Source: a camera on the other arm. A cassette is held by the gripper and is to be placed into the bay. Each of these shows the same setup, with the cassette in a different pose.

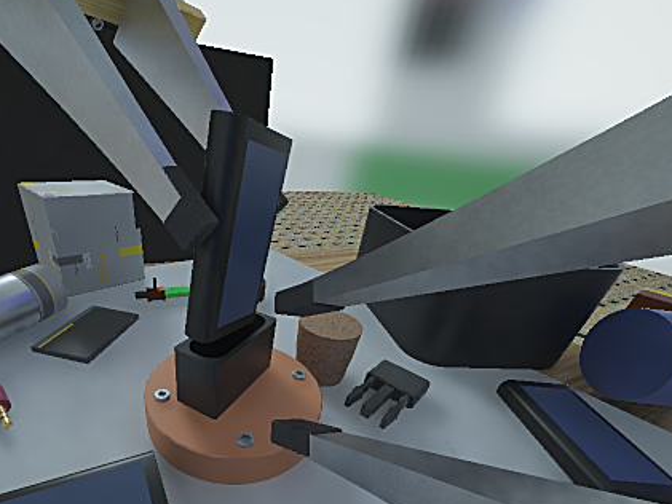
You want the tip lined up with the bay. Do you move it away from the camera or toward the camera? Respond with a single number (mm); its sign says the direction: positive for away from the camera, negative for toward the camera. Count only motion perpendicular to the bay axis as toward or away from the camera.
+5
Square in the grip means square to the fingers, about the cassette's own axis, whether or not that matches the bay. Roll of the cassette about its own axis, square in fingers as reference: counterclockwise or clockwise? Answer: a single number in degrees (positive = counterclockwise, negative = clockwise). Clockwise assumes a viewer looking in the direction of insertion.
-1
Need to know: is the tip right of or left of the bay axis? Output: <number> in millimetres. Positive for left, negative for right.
+3
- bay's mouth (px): (230, 332)
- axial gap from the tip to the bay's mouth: 6 mm

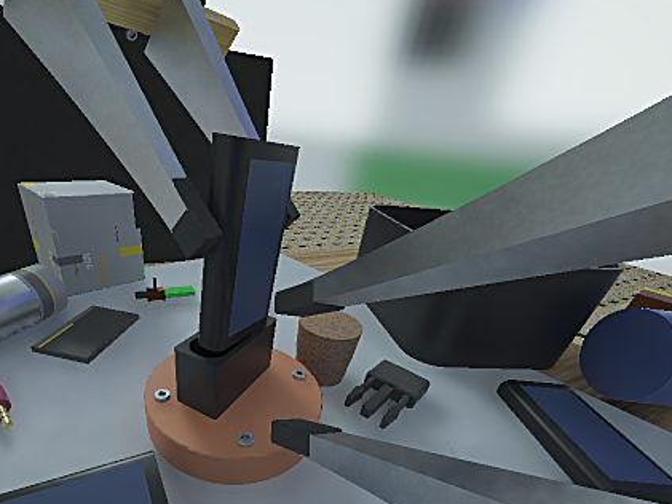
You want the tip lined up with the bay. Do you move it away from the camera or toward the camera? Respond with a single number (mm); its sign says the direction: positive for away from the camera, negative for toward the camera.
+2
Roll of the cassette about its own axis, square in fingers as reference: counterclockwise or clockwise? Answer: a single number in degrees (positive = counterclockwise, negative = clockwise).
+3
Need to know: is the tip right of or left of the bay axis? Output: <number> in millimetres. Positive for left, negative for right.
-2
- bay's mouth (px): (230, 332)
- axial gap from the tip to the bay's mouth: 2 mm

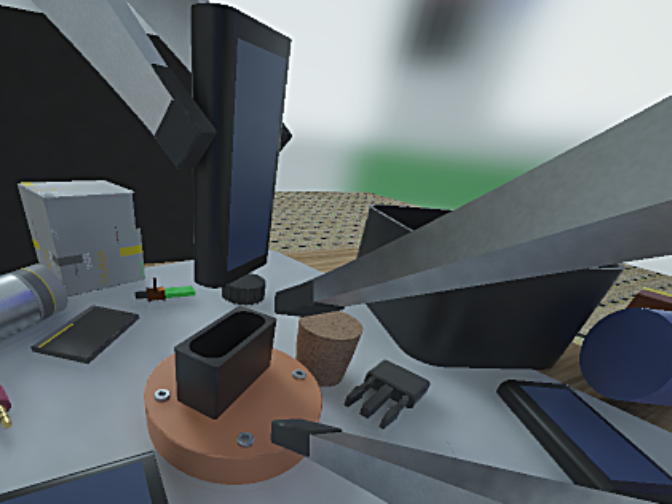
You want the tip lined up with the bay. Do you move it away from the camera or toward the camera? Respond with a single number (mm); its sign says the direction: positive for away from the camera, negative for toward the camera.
0
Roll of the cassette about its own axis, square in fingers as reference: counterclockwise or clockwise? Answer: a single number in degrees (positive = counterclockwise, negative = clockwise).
0
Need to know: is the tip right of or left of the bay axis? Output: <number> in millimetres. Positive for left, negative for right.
0
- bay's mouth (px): (230, 332)
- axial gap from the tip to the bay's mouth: 28 mm

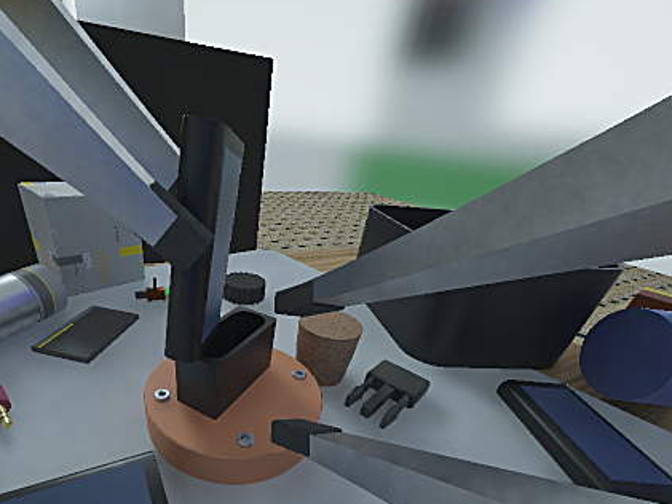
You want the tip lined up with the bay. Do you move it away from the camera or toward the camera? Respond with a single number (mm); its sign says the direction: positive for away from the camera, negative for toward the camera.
+13
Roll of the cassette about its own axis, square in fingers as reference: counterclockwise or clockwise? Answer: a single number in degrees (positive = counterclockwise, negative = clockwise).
-7
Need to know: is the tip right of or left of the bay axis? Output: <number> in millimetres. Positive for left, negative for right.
+14
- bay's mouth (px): (230, 332)
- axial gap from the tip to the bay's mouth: 4 mm

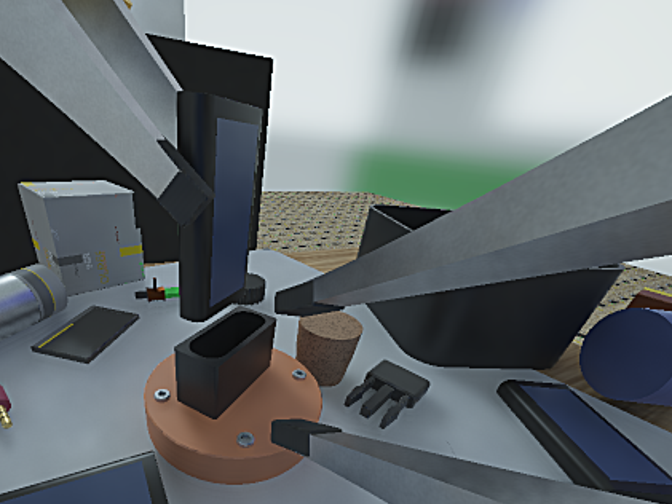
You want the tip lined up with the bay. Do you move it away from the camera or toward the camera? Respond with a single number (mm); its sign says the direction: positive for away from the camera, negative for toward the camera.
-5
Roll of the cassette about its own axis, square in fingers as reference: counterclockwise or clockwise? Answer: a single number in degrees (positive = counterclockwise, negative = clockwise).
-13
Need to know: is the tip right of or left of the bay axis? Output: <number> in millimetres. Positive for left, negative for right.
+7
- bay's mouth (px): (230, 332)
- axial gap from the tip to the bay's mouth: 11 mm

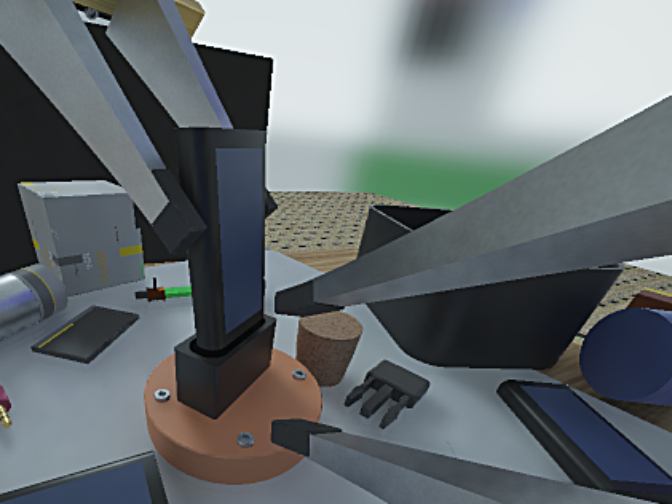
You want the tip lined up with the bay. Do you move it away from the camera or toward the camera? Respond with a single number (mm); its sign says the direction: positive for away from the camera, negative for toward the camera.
+3
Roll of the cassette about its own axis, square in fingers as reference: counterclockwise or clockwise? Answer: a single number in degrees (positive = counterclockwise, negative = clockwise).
0
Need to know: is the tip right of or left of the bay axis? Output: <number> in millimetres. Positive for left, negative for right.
-1
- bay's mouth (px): (230, 332)
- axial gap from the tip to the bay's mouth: 4 mm

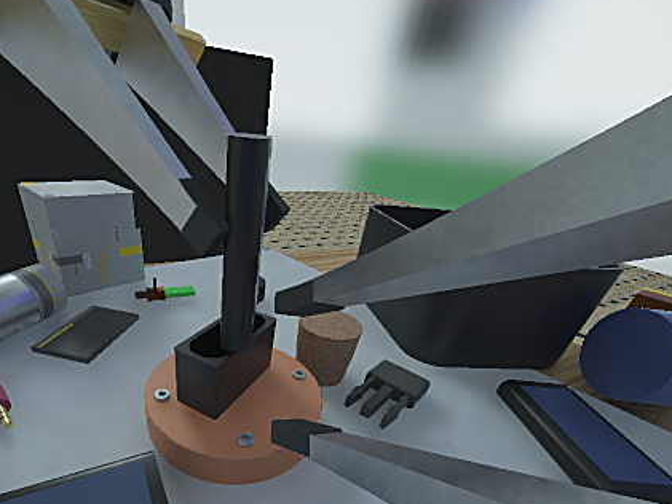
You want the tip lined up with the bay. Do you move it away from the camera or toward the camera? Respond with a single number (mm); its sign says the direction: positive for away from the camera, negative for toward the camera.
-1
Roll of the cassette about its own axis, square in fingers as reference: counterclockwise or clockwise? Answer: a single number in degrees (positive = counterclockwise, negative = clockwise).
+26
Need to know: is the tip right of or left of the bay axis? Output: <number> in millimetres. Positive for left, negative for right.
-4
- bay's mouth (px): (230, 332)
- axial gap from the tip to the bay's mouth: 2 mm

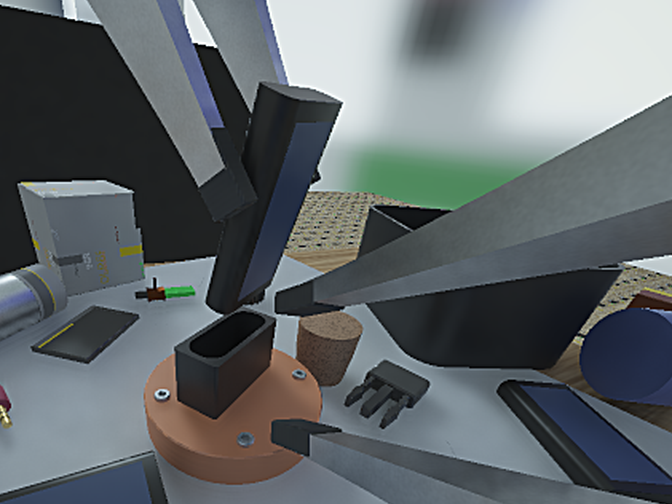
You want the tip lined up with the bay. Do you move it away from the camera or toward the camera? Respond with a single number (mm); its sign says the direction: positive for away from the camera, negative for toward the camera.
-6
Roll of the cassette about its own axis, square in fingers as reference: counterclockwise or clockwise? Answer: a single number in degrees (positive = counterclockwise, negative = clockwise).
0
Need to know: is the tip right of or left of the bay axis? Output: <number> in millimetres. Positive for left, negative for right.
-3
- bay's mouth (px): (230, 332)
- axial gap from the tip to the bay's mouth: 17 mm
